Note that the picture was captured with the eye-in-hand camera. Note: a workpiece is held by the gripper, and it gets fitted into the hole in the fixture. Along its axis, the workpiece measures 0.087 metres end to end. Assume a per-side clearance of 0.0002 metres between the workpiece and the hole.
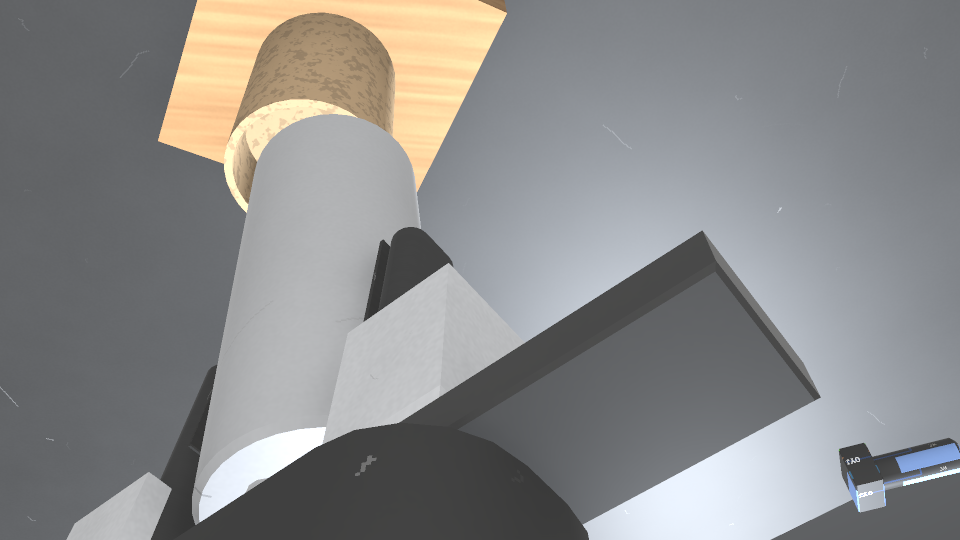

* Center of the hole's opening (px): [308, 173]
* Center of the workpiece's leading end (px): [335, 187]
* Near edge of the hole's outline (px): [318, 108]
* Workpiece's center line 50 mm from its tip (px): [330, 337]
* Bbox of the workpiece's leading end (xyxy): [254, 114, 415, 253]
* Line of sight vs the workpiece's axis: 29 deg
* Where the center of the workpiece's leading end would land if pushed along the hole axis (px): [341, 148]
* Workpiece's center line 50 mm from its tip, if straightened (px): [313, 351]
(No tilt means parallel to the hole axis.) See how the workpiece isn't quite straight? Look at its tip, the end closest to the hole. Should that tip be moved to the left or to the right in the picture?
Right
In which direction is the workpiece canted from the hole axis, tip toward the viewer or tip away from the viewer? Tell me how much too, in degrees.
Away, 4 deg
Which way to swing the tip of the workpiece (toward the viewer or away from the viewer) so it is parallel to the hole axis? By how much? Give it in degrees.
Toward, 4 deg
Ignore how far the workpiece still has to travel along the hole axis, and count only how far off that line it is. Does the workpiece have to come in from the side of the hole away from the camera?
No
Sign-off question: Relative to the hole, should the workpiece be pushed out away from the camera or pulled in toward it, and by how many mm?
Out away from the camera, 8.2 mm
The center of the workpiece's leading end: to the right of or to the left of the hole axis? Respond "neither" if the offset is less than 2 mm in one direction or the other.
Right
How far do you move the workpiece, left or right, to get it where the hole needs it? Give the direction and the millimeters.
6.3 mm left
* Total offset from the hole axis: 10.4 mm
